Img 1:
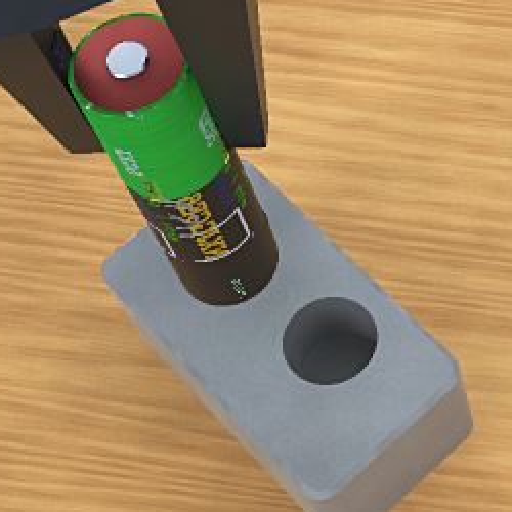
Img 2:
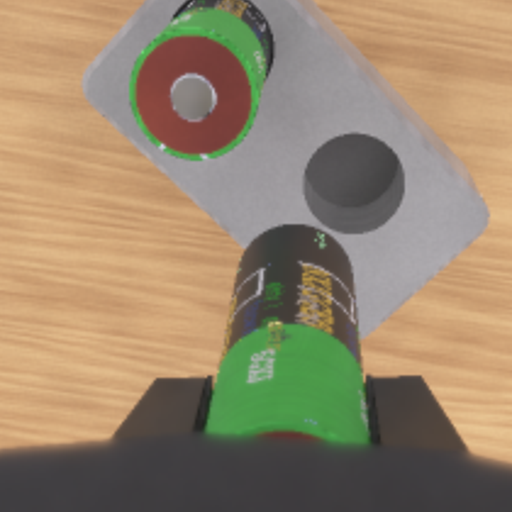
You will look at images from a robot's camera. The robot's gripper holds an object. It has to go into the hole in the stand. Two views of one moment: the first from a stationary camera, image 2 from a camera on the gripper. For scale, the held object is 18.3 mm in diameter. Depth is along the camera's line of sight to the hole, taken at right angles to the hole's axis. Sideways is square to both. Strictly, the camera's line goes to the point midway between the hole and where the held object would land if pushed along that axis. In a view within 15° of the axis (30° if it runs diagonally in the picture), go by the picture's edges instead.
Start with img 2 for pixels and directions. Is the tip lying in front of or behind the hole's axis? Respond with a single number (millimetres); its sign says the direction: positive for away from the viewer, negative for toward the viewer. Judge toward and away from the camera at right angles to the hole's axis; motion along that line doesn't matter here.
2.9
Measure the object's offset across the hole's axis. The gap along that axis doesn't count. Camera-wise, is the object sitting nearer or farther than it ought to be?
farther
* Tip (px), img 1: (228, 261)
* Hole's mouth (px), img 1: (330, 340)
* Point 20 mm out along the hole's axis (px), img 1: (312, 298)
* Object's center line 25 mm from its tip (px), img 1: (195, 194)
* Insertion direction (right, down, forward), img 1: [0.06, 0.50, 0.86]
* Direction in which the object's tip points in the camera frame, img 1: [0.06, 0.50, 0.86]
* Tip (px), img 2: (295, 279)
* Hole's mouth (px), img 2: (354, 185)
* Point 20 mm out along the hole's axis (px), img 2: (358, 215)
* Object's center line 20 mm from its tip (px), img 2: (292, 329)
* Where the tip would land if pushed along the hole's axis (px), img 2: (298, 202)
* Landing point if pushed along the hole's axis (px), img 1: (276, 356)
